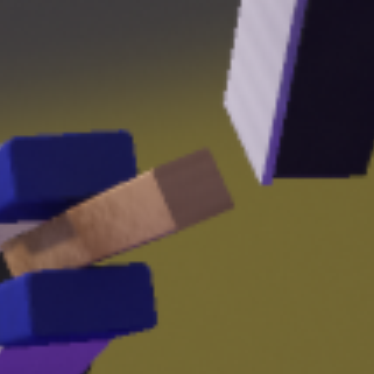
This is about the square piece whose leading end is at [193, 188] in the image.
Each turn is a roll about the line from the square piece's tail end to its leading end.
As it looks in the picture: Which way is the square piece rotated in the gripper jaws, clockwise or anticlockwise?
anticlockwise
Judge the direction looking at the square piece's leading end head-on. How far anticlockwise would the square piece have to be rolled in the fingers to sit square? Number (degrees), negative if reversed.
-17
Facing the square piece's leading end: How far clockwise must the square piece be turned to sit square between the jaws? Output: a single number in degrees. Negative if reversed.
17
